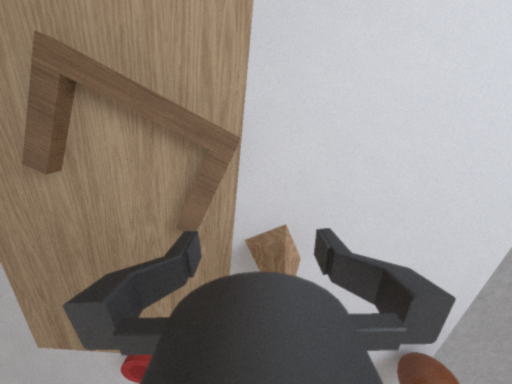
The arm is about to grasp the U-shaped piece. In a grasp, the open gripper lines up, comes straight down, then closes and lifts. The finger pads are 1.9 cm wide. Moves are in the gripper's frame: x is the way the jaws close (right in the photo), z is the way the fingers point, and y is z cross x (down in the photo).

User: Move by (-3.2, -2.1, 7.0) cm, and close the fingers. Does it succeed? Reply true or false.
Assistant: true

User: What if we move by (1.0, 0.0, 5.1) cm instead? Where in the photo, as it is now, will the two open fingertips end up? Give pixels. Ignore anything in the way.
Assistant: (227, 208) and (307, 206)

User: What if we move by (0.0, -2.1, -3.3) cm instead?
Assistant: (171, 251) and (344, 247)

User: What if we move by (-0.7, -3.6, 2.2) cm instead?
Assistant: (192, 178) and (298, 176)

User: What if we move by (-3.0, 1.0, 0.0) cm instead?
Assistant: (154, 257) and (265, 255)

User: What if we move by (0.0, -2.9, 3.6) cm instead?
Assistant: (209, 180) and (303, 179)

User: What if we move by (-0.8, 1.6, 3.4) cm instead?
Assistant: (204, 235) and (290, 234)

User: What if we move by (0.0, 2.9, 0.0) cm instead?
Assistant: (205, 280) and (310, 278)

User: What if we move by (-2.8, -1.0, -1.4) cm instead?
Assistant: (136, 244) and (270, 242)
